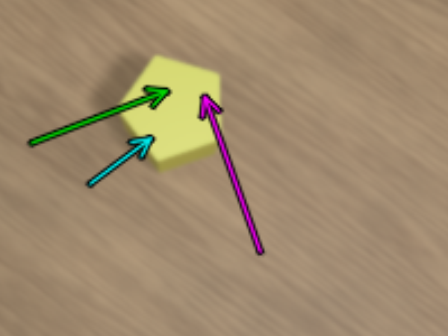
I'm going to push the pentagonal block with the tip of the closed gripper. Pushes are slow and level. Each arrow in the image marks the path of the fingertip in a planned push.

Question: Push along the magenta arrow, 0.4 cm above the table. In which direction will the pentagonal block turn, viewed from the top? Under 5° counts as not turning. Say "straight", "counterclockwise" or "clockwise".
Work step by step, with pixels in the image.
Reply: The push goes from [260, 252] to [204, 97].
In the image, it goes mostly up.
The center of mass is at [173, 117]. Projected to the push's height, it's at [173, 124].
The push's line passes right of the center of mass.
Pushing up, right of the center of mass, turns it counterclockwise.
Answer: counterclockwise
